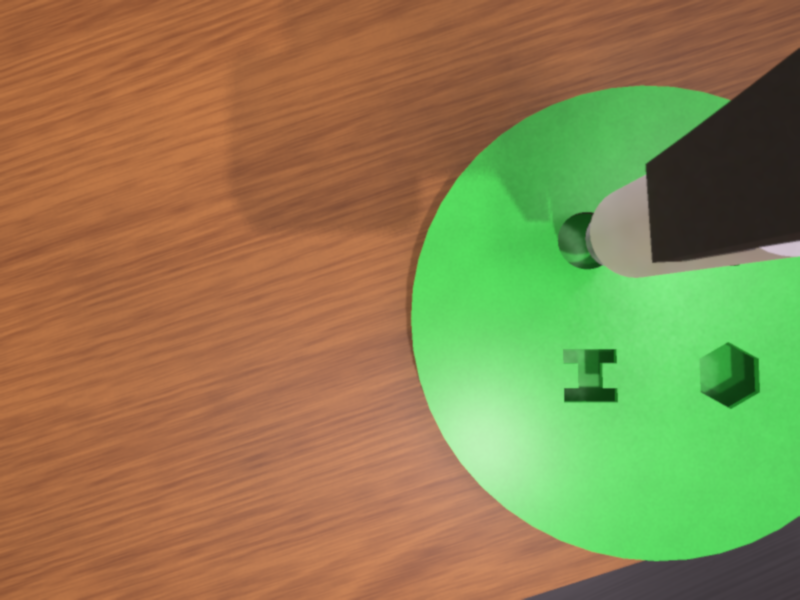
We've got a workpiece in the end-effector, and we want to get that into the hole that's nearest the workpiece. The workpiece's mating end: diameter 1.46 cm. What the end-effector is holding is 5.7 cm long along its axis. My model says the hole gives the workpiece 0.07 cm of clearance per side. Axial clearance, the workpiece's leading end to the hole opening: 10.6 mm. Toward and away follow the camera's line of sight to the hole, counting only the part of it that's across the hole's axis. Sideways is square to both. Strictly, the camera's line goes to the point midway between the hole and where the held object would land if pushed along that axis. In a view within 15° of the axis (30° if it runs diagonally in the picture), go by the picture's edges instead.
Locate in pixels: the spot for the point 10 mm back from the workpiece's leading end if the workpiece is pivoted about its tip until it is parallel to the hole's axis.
(629, 232)
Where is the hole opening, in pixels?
(587, 240)
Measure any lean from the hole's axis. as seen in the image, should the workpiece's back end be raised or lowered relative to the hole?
it should be raised.
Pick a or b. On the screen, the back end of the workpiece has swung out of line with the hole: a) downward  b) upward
a
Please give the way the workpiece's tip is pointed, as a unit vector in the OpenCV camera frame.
[-0.02, 0.02, 1.00]
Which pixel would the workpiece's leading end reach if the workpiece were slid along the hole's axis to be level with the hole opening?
(598, 246)
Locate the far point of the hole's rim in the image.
(613, 228)
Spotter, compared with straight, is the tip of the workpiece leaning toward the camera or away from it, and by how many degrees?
Toward the camera, 2.2°
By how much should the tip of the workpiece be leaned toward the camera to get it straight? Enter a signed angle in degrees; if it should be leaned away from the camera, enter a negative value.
-2.2°
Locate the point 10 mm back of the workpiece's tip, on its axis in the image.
(632, 233)
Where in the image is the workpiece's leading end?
(613, 239)
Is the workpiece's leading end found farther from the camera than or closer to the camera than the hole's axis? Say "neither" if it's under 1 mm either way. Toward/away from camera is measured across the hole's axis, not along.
Farther
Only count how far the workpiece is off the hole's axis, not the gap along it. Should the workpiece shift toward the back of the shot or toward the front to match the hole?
Toward the front
